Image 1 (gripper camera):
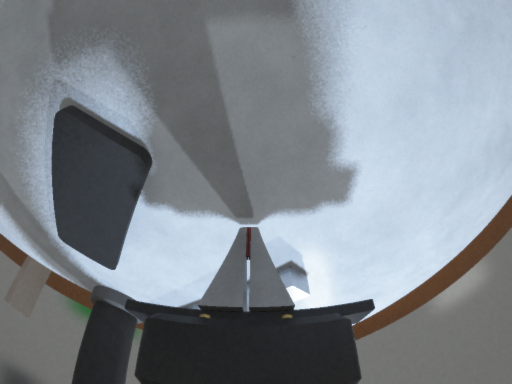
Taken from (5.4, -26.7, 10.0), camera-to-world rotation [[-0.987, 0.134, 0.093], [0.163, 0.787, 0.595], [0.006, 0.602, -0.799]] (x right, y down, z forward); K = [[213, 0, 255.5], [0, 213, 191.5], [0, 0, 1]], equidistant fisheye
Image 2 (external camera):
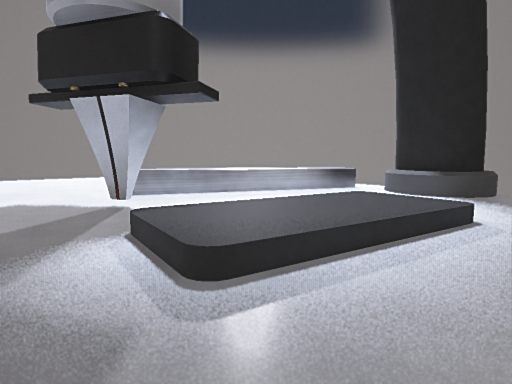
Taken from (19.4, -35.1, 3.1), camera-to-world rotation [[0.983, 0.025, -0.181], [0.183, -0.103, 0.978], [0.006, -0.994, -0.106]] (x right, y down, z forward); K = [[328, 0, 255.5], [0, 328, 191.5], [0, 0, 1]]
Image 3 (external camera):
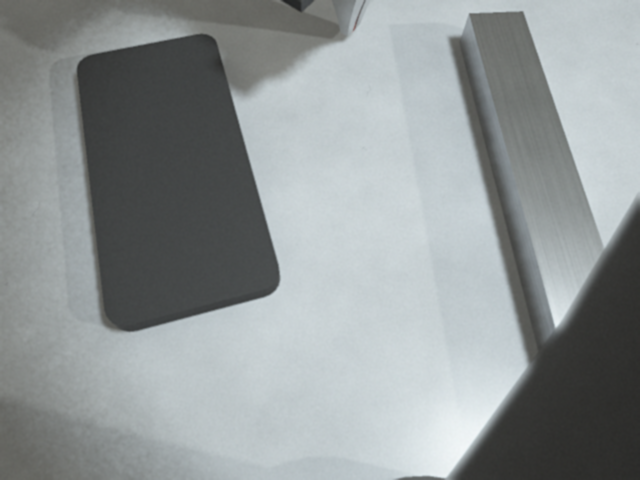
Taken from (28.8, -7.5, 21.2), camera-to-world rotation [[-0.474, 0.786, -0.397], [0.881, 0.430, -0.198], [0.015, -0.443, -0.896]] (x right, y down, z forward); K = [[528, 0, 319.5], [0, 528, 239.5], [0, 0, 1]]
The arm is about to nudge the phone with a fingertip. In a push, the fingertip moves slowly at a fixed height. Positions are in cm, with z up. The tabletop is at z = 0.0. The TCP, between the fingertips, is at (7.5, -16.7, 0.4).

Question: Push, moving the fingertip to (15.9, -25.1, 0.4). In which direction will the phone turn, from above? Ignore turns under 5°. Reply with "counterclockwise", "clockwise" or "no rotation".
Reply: counterclockwise
